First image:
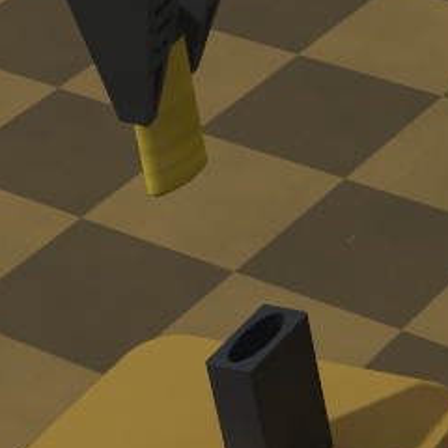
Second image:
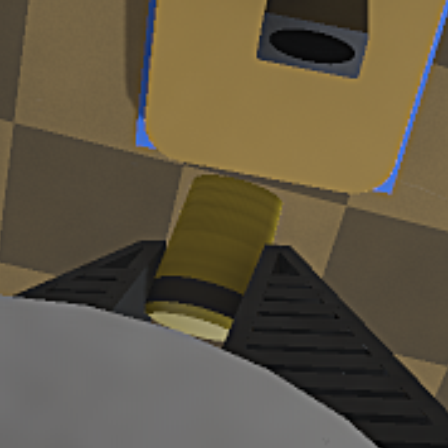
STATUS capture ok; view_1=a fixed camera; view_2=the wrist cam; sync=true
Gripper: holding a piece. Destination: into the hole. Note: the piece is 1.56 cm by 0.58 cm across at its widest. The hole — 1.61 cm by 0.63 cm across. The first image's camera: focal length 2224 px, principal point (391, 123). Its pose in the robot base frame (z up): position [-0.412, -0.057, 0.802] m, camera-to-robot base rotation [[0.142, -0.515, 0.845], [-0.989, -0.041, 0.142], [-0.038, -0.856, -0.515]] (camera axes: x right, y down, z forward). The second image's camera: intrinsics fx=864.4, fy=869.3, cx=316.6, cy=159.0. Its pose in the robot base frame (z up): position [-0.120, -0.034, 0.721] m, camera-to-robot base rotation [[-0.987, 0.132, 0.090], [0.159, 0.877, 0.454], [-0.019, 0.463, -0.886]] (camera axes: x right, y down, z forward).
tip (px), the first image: (179, 181)
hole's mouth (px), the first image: (256, 337)
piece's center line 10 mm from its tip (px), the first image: (169, 129)
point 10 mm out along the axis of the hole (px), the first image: (246, 288)
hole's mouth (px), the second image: (312, 46)
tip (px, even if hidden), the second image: (239, 188)
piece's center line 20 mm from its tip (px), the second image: (213, 270)
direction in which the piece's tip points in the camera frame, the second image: [0.12, -0.58, 0.80]
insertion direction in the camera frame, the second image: [0.04, -0.57, 0.82]
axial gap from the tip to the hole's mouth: 24.4 mm
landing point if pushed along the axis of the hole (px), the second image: (254, 112)
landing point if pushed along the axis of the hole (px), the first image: (205, 298)
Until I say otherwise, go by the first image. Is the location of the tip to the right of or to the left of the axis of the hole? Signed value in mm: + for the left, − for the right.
7.4
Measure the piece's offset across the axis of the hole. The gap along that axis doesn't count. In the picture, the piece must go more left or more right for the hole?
More right
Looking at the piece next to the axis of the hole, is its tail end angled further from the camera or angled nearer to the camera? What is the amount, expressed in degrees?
5 deg further
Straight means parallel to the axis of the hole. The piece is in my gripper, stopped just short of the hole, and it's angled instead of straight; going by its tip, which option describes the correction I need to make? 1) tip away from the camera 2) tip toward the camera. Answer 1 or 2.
1
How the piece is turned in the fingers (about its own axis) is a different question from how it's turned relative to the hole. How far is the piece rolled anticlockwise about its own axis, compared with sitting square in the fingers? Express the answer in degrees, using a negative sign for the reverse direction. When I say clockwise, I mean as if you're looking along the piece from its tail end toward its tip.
-15
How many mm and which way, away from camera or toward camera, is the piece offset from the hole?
16.6 mm away from the camera.
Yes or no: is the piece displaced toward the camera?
No
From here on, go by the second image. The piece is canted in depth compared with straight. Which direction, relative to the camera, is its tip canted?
Toward the camera
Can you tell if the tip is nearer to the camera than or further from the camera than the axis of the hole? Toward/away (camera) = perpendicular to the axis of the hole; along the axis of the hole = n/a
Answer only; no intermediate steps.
further
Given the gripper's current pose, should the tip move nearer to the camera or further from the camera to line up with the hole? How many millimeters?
15.9 mm nearer
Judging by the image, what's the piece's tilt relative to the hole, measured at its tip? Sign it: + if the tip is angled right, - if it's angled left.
4°
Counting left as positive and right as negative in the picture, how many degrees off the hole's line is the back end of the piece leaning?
4°
